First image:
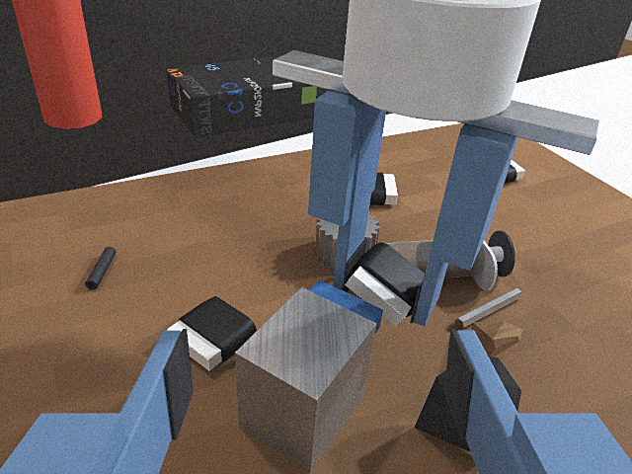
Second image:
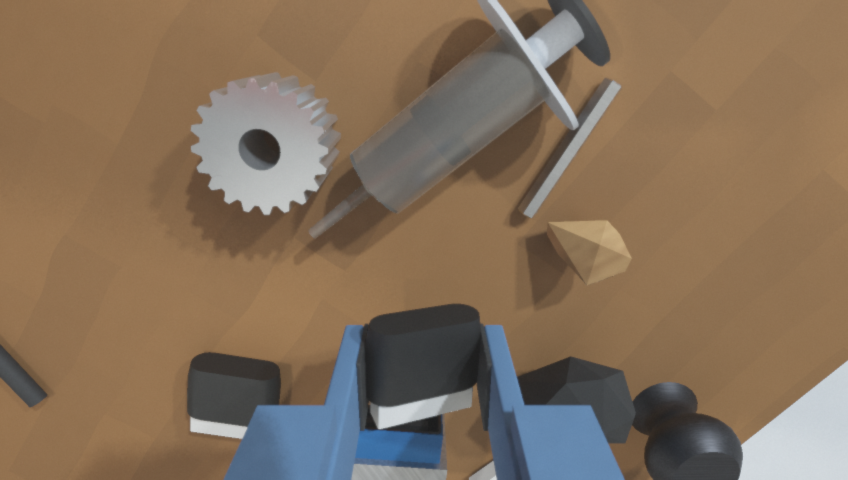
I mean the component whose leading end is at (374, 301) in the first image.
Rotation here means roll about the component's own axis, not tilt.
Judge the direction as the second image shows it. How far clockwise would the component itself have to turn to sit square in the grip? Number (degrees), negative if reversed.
22
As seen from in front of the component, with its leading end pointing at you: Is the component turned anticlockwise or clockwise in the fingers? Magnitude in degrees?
clockwise, 22 degrees
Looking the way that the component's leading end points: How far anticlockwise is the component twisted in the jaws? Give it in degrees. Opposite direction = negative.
22
